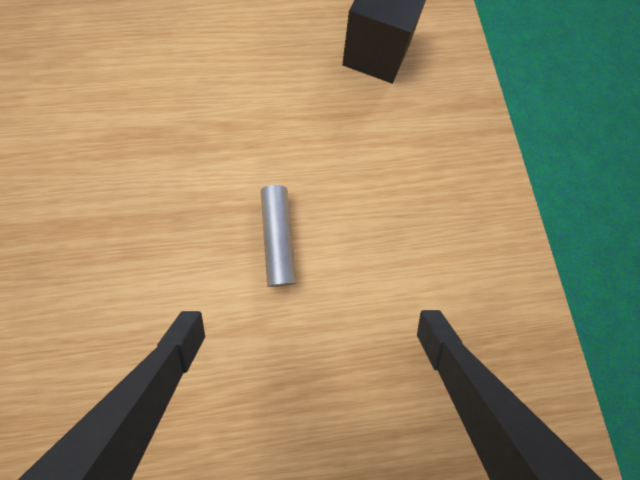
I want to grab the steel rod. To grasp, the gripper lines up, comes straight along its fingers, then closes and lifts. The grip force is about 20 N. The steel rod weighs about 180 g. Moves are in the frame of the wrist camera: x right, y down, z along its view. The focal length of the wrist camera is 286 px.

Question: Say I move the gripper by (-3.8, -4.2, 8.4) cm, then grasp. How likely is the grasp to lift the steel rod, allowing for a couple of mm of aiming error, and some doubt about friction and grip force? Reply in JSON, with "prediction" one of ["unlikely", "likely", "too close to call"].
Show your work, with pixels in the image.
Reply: Open fingertips: (198, 229) and (324, 229)
Their height above the table: 1.6 cm
Way in: clear.
The fingers overlap it by 0.9 cm from their tips.
Width at the pads: 1.8 cm
Once gripped, the pads press on it about 20° from head-on.
Weight: about 180 g
Center of mass: (277, 235)
The pads can hold that.
Answer: {"prediction": "likely"}

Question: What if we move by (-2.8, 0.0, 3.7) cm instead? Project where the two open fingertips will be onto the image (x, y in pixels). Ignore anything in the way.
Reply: (180, 304) and (343, 303)

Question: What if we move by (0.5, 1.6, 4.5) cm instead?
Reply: (245, 329) and (399, 328)
